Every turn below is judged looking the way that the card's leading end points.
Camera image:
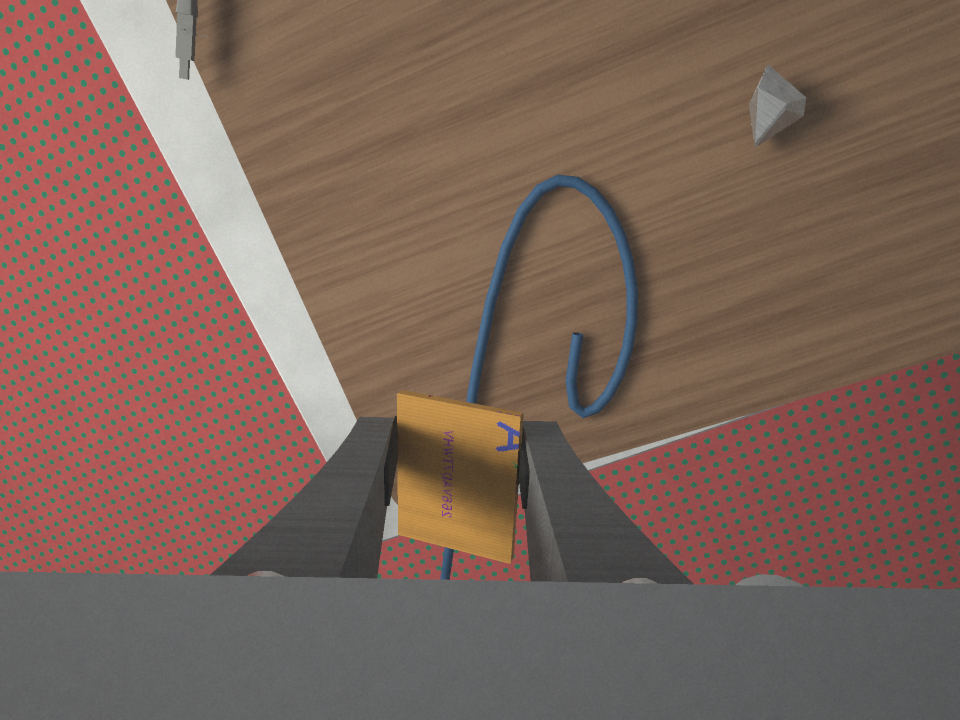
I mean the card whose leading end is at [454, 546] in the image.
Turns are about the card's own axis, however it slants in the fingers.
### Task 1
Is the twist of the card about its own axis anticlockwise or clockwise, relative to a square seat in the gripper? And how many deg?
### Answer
20 degrees clockwise

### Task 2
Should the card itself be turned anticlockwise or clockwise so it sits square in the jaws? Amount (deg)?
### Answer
20 degrees anticlockwise
